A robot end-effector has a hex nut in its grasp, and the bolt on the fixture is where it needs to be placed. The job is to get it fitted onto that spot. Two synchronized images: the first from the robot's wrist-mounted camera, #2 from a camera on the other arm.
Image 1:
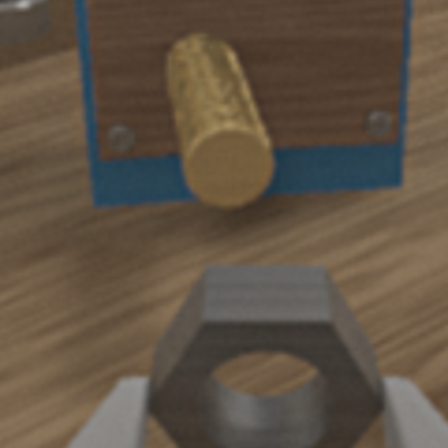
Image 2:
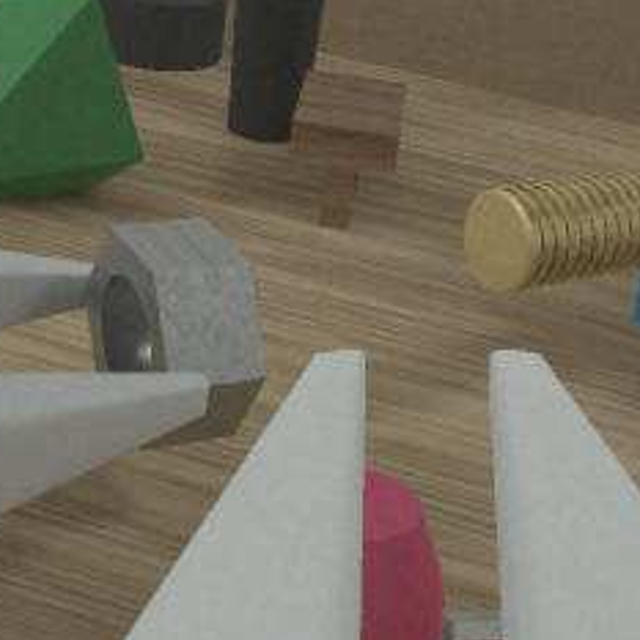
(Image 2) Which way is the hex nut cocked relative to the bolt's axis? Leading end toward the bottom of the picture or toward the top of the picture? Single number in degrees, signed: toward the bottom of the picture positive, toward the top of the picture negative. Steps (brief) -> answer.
Leading end at (220, 326)
10 mm back along its center line: (151, 335)
If it were straight, that would be at (155, 338)
The difference has a component of 3.4 px toward the top of the picture
At about 7.64 px/mm, that's 3.4 / 7.64 = 0.4 mm
Its rear end leans asin(0.4 / 10) = 2° that way, so its leading end points toward the bottom of the picture
Answer: 2

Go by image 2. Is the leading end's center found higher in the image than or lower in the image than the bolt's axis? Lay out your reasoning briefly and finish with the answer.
Leading end at (220, 326), bolt at (495, 242)
Gap along the axis ≈ 46.8 mm
Pushed straight on, it lands at (486, 279)
Its miss has a component of 35.0 px toward the bottom of the picture
Scale that way ≈ 6.73 px/mm
Offset = 35.0 / 6.73 = 5.2 mm
Answer: lower

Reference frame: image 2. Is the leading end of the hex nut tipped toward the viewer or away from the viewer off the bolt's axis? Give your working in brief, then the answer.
If it were straight, the hex nut would be seen about 59° from end-on
It's seen about 66° from end-on
Its rear end leans 66 - 59 = 7° away from the viewer, so its leading end points toward the viewer
Answer: toward

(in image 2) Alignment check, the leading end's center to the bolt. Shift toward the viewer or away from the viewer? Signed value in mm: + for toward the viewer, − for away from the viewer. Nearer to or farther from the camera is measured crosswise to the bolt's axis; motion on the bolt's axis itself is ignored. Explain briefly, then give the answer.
Image 2: leading end at (220, 326), bolt at (495, 242)
Image 1: leading end at (264, 346), bolt at (229, 167)
Let g be the gap along the axis, d the offset away from image 2's camera, and s the offset downward in image 2
s ≈ 5.2 mm
In image 2 it looks 38.0 mm out along the axis: 0.77 g + 0.64 d - 0.01 s = 38.0
In image 1 it looks -1.8 mm across the axis (right is positive): -0.96 d + 0.28 s = -1.8
Solving: g = 46.6 mm, d = 3.4 mm
Answer: 3.4
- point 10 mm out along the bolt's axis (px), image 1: (236, 191)
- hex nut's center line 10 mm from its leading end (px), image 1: (265, 391)
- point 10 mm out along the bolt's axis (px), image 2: (442, 250)
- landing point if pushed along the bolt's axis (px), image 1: (227, 200)
